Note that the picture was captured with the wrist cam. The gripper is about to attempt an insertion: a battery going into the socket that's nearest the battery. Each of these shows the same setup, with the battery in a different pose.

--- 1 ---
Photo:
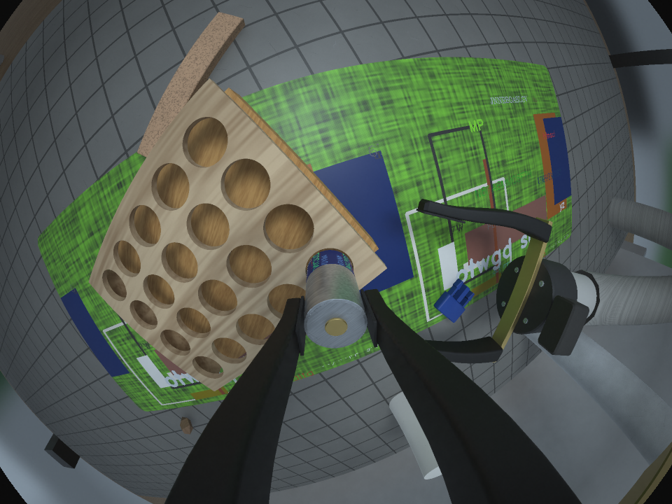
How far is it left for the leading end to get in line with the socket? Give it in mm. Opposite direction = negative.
0
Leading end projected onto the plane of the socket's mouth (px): [329, 270]
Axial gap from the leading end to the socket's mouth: 0 mm

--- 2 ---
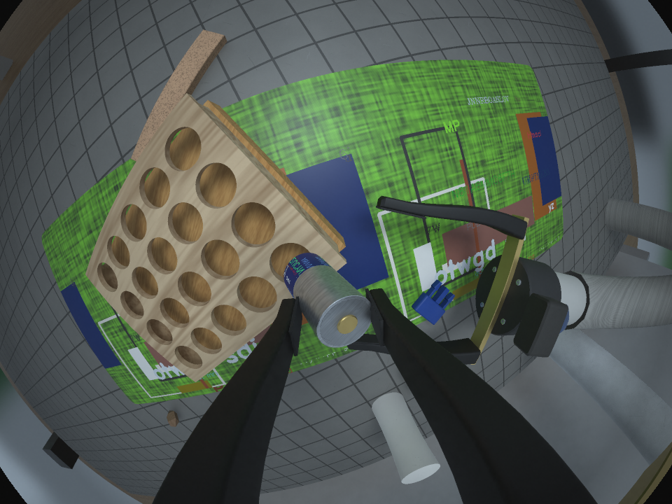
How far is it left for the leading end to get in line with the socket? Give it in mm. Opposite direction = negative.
9
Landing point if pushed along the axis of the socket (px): [306, 265]
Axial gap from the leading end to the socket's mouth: 13 mm

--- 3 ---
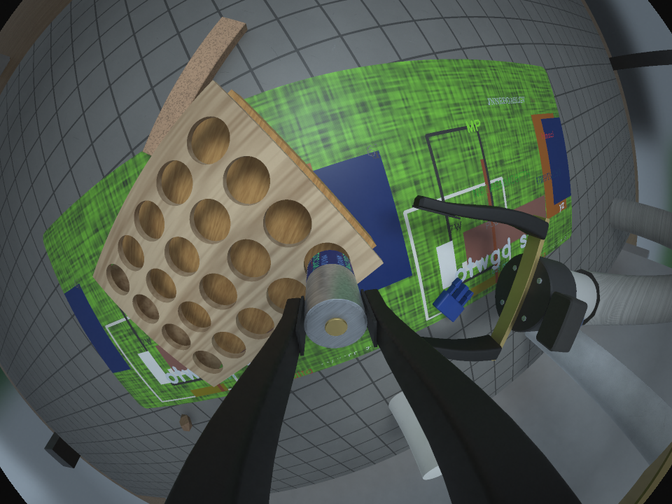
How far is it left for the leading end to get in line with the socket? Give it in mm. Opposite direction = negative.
1
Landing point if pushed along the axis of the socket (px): [329, 267]
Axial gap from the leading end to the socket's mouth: 5 mm

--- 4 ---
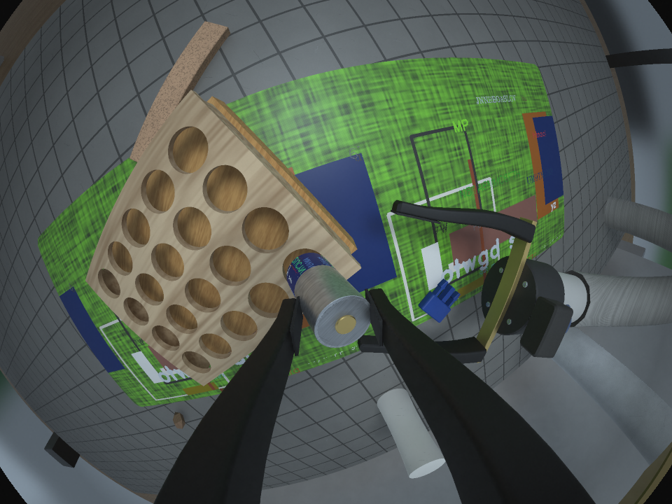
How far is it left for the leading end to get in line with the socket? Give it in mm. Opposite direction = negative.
2
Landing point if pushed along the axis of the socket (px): [309, 267]
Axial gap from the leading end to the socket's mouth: 8 mm

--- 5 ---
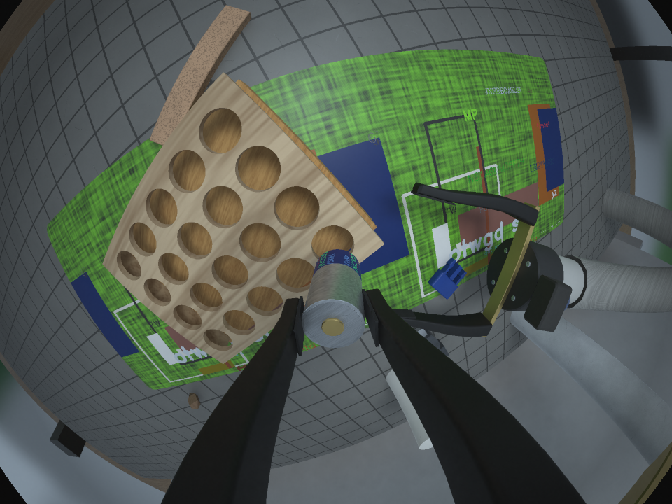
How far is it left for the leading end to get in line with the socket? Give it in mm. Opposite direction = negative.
1
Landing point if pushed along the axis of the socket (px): [335, 252]
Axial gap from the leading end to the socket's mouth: 22 mm

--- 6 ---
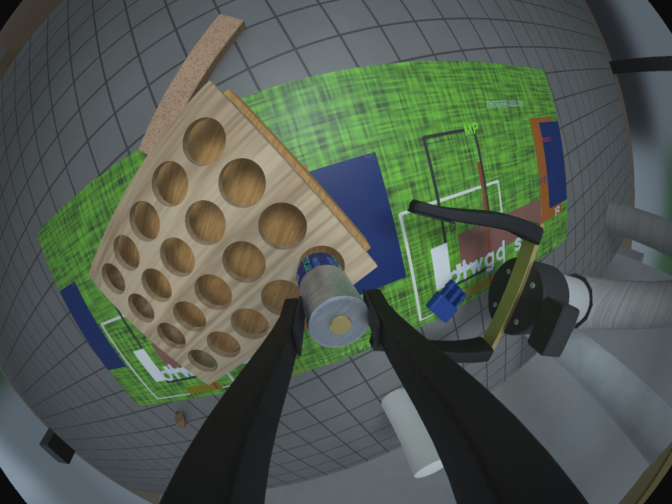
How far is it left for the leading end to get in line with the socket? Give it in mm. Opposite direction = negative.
-2
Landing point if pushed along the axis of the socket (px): [318, 268]
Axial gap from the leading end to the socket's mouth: 6 mm
